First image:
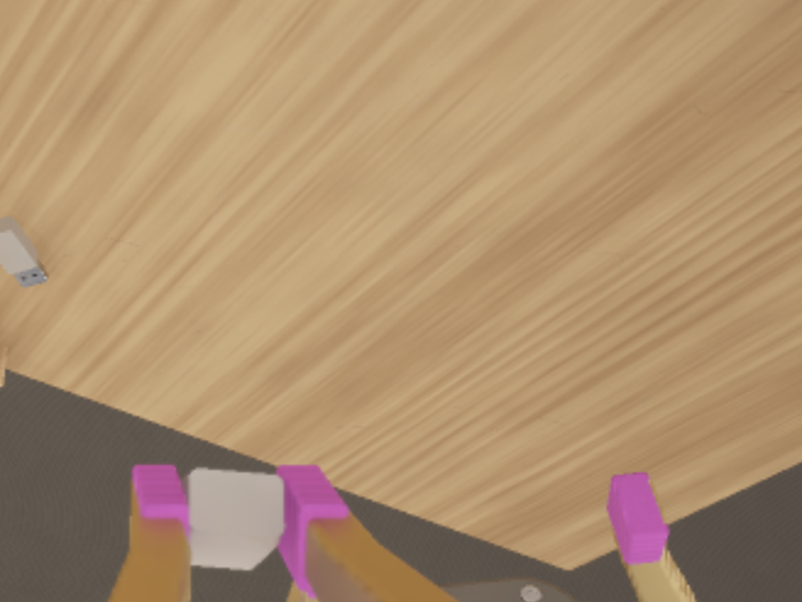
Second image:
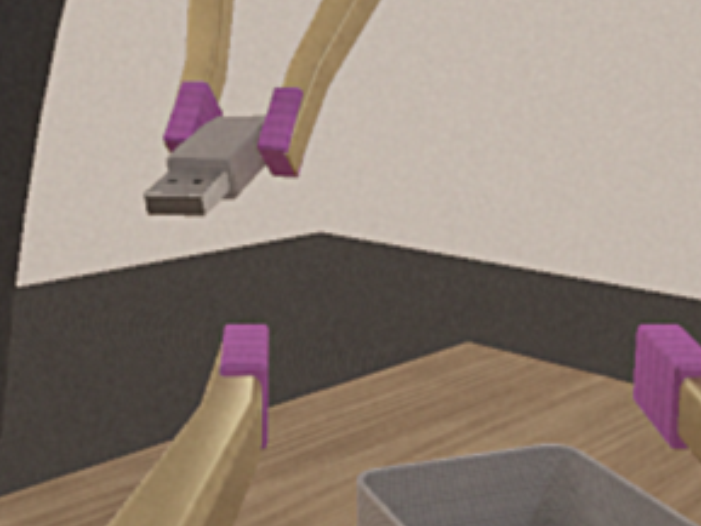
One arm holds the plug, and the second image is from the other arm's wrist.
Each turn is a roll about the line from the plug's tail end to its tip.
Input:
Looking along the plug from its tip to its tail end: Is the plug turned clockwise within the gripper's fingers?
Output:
No
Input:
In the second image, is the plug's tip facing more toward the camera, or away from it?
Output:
Toward
